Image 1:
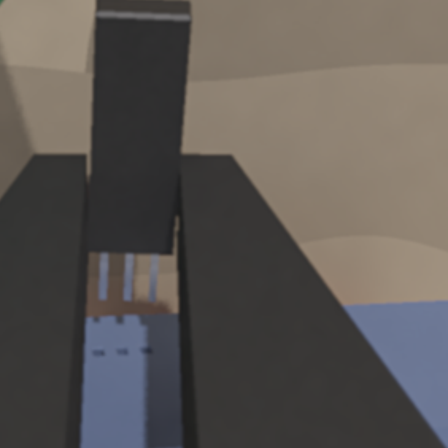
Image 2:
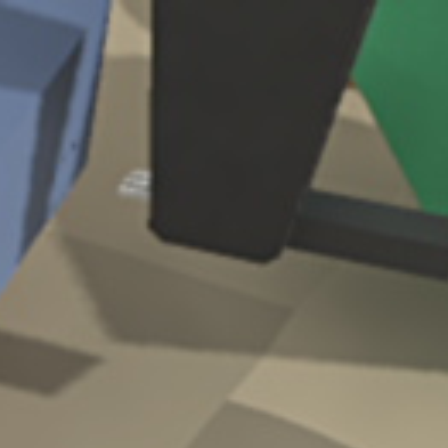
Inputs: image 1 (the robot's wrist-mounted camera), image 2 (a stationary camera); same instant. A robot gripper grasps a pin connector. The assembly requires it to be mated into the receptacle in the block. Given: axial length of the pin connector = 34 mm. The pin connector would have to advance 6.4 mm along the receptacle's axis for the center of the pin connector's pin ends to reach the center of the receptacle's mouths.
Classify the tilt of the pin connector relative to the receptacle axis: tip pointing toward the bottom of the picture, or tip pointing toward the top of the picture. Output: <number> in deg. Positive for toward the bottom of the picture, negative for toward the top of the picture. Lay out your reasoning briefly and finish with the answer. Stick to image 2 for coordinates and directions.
Tip at [124, 182]
30 mm back along its center line: [420, 243]
If it were straight, that would be at [411, 268]
The difference has a component of 26.8 px toward the top of the picture
At about 10.31 px/mm, that's 26.8 / 10.31 = 2.6 mm
Its back end leans asin(2.6 / 30) = 5° that way, so its tip points toward the bottom of the picture
Answer: 5
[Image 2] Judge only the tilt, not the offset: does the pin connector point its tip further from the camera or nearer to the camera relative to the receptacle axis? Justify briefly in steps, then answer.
If it were straight, the pin connector would be seen about 78° from end-on
It's seen about 81° from end-on
Its back end leans 81 - 78 = 3° further from the camera, so its tip points nearer to the camera
Answer: Nearer
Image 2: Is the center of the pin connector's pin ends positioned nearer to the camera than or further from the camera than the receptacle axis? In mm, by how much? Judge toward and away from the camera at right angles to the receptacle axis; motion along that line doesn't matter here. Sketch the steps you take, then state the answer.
Image 2: tip at [124, 182], receptacle at [64, 159]
Image 1: tip at [127, 298], receptacle at [122, 350]
Let g be the gap along the axis, d the offset away from image 2's camera, and s the offset downward in image 2
s ≈ 0.5 mm
In image 2 it looks 6.4 mm out along the axis: 0.97 g + 0.22 d = 6.4
In image 1 it looks -0.3 mm across the axis (right is positive): -0.96 d + 0.27 s = -0.3
Solving: g = 6.5 mm, d = 0.5 mm
Answer: Further, 0.5 mm
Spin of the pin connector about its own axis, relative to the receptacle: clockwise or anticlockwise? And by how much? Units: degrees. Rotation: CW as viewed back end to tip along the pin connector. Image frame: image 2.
Clockwise, 14 degrees
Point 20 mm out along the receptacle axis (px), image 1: [147, 191]
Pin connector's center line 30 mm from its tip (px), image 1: [141, 45]
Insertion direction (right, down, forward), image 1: [-0.13, 0.86, 0.50]
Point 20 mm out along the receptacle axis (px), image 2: [253, 216]
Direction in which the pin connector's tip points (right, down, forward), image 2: [-0.95, -0.23, 0.22]
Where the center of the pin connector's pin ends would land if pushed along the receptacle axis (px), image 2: [64, 164]
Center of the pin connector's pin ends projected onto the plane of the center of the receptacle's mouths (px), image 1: [119, 346]
